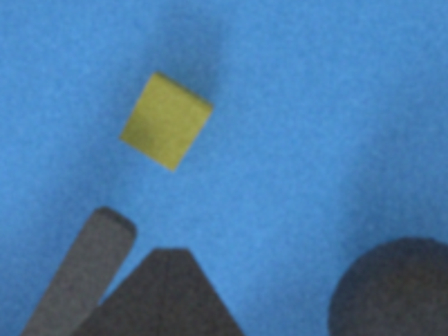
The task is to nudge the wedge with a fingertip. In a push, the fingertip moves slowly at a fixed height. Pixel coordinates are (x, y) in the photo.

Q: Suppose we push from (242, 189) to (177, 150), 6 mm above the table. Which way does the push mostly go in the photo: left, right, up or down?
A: left

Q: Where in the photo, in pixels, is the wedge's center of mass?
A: (170, 114)

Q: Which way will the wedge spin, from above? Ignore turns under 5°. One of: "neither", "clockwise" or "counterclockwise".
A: clockwise
